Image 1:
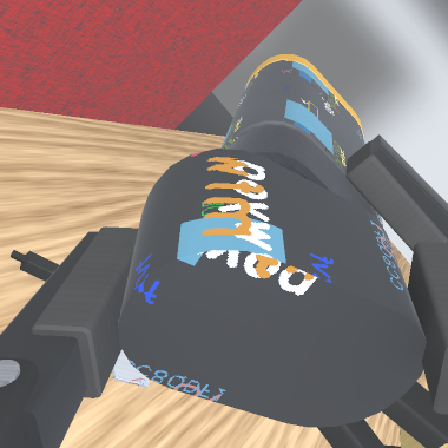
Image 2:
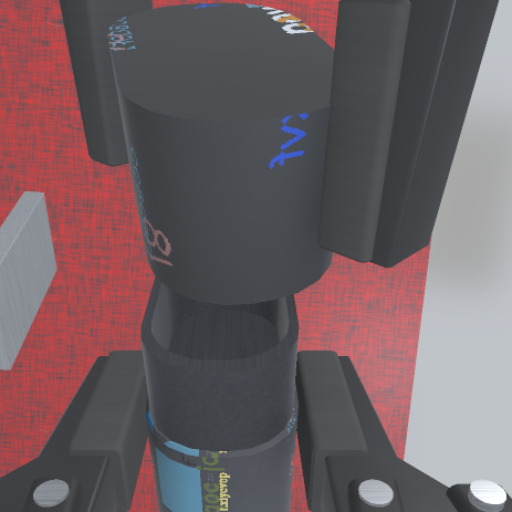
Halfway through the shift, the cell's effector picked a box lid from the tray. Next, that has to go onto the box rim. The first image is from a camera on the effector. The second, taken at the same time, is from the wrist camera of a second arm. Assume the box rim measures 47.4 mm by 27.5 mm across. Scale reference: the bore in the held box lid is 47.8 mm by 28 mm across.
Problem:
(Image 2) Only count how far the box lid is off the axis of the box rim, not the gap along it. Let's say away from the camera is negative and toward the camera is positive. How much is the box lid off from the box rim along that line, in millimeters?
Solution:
-9 mm

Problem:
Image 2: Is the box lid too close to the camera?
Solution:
No.

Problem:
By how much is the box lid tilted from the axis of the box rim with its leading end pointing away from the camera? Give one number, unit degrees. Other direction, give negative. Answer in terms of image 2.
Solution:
+11

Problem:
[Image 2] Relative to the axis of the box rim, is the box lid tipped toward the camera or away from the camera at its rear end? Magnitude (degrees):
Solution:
Toward, 11°

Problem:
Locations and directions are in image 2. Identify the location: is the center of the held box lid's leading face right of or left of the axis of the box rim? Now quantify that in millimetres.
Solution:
Right, 1 mm

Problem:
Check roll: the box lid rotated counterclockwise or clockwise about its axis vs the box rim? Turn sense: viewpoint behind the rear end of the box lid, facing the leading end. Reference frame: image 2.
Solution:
Counterclockwise

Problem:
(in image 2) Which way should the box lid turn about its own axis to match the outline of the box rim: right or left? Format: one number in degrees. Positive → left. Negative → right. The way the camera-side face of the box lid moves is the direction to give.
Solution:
+14

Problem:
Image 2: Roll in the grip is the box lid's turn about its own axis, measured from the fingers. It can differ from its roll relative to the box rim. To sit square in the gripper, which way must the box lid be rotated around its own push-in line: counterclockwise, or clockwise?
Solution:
It must be rotated counterclockwise, by 32 degrees.

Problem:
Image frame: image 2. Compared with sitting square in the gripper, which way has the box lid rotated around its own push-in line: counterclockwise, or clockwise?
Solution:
It has rotated clockwise, by 32 degrees.

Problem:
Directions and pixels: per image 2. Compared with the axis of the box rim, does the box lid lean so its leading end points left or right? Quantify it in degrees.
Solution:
Right, 1°

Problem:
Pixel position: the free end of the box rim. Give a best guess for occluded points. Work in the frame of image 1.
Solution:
[298, 239]

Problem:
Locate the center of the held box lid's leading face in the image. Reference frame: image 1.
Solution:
[271, 241]

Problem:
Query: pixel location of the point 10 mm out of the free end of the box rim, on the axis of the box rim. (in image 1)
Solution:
[297, 262]

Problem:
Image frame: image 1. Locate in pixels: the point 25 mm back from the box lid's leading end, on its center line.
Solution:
[280, 332]

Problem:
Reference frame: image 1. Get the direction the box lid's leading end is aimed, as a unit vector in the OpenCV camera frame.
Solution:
[-0.11, -0.59, 0.80]

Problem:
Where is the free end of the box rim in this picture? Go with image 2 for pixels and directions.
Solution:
[222, 293]

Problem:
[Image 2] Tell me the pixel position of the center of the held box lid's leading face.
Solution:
[226, 213]

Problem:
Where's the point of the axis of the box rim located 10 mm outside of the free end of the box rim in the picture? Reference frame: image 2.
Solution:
[220, 246]

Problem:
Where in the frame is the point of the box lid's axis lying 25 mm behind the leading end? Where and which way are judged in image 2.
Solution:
[222, 77]

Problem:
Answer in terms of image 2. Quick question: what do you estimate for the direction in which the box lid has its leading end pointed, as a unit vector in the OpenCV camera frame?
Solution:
[0.01, 0.71, 0.71]

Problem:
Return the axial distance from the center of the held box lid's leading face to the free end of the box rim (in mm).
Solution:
13 mm

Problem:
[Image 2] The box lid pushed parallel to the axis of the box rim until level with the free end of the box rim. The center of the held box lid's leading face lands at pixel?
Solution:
[227, 272]

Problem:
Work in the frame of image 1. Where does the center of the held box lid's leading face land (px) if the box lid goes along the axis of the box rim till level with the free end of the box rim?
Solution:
[275, 212]

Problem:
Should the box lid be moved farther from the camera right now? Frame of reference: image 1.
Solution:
Yes

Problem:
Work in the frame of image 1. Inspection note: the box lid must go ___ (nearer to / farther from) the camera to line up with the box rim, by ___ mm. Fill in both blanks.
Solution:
Farther from, 6 mm
